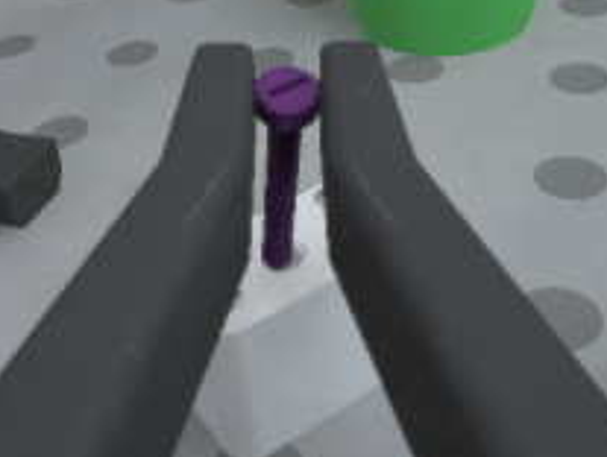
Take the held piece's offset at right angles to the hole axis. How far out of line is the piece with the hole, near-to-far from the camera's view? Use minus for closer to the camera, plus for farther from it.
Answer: -9.8 mm
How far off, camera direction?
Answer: 9.8 mm too close to the camera.
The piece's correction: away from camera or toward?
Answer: Away from the camera.
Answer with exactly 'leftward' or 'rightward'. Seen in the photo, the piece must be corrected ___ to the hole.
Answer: rightward
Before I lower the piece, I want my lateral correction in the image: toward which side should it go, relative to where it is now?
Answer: The right.
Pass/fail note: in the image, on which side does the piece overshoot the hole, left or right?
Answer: Left
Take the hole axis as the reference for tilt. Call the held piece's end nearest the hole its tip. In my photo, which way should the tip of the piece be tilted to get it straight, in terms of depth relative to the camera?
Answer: Toward the camera
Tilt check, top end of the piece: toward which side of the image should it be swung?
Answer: Left
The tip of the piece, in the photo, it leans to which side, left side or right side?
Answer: left
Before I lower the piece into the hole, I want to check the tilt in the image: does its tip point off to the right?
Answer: No
